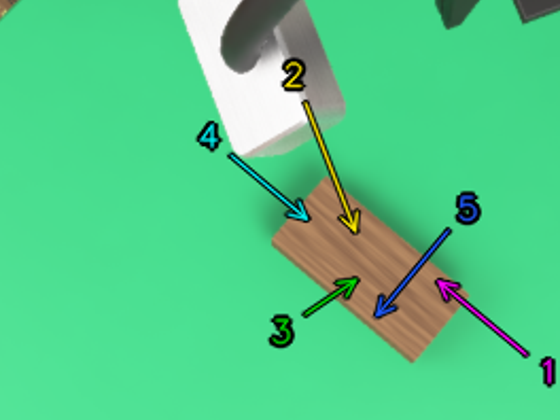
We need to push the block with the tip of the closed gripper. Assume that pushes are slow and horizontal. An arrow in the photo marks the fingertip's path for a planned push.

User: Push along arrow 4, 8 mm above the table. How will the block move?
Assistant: It slides along with almost no turn.
